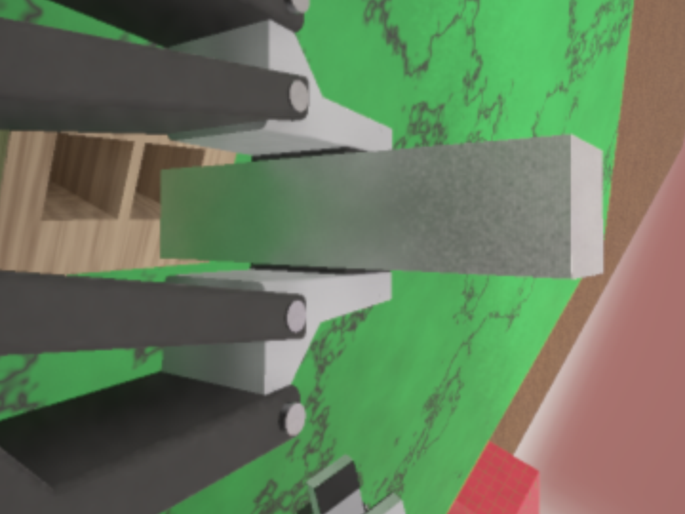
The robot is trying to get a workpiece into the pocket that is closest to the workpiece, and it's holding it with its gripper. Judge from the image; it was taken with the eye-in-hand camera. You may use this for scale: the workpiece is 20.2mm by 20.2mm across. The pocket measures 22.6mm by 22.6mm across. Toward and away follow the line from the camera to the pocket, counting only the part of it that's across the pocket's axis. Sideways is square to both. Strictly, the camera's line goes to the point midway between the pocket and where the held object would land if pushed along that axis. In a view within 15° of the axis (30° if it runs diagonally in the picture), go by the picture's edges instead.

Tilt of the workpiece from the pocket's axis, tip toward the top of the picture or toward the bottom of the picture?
down
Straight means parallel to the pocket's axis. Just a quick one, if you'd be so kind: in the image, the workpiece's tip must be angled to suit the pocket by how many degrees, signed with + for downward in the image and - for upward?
-19°
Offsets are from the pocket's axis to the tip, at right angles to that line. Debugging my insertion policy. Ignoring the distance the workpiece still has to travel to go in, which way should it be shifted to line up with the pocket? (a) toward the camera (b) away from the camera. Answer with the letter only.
a
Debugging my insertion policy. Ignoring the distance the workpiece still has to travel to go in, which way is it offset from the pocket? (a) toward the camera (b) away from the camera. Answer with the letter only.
b
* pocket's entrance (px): x=89, y=179
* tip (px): x=193, y=215
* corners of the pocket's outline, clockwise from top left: x=57, y=132, x=134, y=141, x=118, y=219, x=40, y=220
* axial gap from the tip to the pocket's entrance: 31.0 mm
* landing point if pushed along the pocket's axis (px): x=119, y=177
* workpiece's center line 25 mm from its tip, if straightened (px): x=267, y=253
